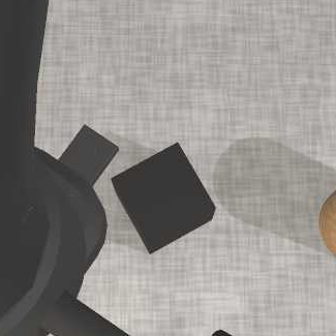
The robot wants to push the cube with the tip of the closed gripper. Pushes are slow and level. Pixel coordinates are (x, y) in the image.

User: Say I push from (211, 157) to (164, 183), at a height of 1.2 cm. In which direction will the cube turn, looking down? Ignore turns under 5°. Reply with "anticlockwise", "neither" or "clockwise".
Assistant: anticlockwise
